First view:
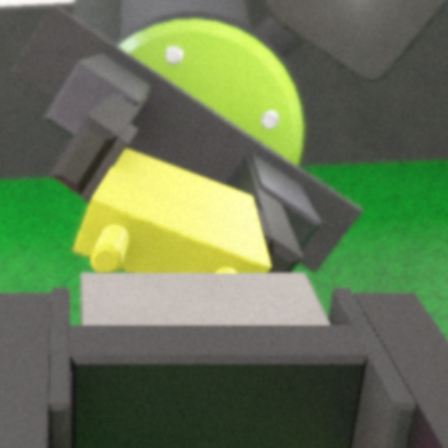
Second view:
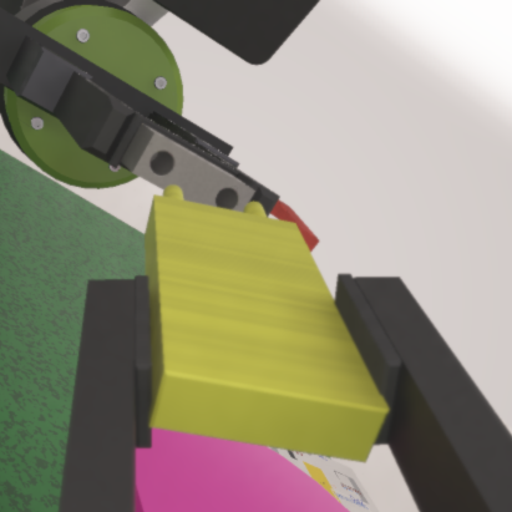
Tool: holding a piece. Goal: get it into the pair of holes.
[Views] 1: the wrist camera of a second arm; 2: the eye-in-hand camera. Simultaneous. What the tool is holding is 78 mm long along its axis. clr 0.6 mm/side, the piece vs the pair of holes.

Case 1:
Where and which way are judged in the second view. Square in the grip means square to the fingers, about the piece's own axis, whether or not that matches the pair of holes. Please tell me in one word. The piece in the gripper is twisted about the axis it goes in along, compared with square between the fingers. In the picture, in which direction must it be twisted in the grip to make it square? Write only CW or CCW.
CCW
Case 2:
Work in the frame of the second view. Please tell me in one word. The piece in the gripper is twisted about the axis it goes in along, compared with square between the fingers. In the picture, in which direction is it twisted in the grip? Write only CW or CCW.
CW
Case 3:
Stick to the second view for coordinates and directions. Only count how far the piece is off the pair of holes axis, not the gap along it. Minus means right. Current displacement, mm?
-1.1 mm
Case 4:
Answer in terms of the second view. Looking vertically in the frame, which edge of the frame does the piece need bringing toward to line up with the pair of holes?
The top edge
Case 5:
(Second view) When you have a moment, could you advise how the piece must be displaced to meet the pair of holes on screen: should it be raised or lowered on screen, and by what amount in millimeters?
Raised, 2.0 mm
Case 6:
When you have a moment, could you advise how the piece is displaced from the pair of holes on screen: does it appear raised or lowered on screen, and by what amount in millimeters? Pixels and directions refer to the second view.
Lowered, 2.0 mm
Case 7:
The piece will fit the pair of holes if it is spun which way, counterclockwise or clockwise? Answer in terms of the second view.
clockwise
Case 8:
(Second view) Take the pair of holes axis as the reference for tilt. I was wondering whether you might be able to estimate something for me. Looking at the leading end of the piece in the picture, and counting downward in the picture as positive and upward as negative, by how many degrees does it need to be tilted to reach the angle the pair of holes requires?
+5°
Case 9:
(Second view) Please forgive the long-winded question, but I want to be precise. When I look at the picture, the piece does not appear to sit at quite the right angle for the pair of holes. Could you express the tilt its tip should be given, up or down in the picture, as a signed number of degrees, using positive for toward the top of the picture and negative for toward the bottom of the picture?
-5°
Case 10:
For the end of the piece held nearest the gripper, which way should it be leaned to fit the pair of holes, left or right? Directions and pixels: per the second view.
right
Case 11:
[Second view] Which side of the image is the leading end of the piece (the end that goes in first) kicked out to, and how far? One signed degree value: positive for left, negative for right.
-12°
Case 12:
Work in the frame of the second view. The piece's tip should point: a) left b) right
a
